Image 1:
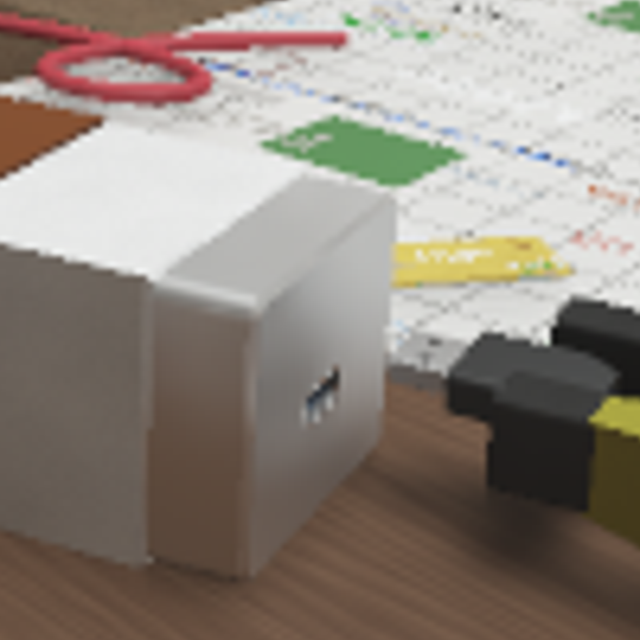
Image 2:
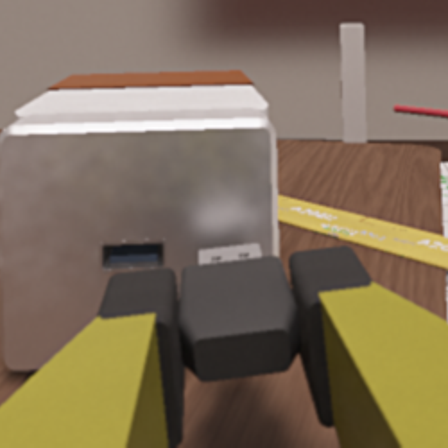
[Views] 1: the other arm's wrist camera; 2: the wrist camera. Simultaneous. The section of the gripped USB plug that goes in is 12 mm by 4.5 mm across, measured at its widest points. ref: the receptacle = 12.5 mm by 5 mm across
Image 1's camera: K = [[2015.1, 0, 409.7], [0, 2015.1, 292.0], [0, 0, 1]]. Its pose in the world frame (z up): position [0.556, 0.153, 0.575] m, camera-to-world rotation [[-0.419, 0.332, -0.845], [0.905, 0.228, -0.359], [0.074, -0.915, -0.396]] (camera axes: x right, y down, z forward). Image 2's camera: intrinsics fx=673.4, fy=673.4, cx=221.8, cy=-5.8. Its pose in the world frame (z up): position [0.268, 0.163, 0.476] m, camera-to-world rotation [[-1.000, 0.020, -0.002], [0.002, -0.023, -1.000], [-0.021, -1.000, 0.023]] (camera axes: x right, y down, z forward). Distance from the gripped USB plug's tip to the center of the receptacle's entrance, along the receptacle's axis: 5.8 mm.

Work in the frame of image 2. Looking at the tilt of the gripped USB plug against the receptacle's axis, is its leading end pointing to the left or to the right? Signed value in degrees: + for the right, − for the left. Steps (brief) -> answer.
Leading end at (229, 257)
30 mm back along its center line: (239, 330)
If it were straight, that would be at (243, 329)
The difference has a component of 4.0 px to the left
At about 6.54 px/mm, that's 4.0 / 6.54 = 0.6 mm
Its rear end leans asin(0.6 / 30) = 1° that way, so its leading end points to the right
Answer: 1

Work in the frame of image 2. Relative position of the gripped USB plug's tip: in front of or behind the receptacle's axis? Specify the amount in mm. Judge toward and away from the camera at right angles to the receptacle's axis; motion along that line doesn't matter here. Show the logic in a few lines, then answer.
Image 2: leading end at (229, 257), receptacle at (133, 255)
Image 1: leading end at (399, 354), receptacle at (322, 395)
Let g be the gap along the axis, d the offset away from image 2's camera, and s the offset to the right in image 2
s ≈ 19.3 mm
In image 2 it looks -2.9 mm out along the axis: 0.34 g + 0.92 d - 0.18 s = -2.9
In image 1 it looks 11.2 mm out along the axis: 0.94 g + 0.15 d + 0.31 s = 11.2
Solving: g = 5.8 mm, d = -1.5 mm
Answer: in front, 1.5 mm

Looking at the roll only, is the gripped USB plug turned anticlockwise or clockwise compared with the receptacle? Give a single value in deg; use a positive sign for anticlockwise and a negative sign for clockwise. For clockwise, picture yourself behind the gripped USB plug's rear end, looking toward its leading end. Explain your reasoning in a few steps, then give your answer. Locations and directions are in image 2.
Across its leading end, its midline runs from (199, 261) to (260, 254)
Matched to the receptacle, that would run from (199, 258) to (260, 256)
So it's rolled about 5° anticlockwise
Answer: 5
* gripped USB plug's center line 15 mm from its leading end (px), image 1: (480, 374)
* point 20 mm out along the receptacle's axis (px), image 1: (435, 423)
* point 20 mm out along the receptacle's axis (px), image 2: (124, 297)
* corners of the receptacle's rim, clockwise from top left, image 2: (102, 244), (163, 242), (164, 266), (102, 269)
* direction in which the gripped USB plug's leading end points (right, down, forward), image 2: [-0.04, 0.02, 1.00]
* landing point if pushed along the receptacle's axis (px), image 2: (228, 247)
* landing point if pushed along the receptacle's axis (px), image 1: (368, 346)

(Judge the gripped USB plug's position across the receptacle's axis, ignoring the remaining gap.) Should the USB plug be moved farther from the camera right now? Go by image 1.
No

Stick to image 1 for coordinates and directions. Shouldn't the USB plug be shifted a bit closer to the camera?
Yes
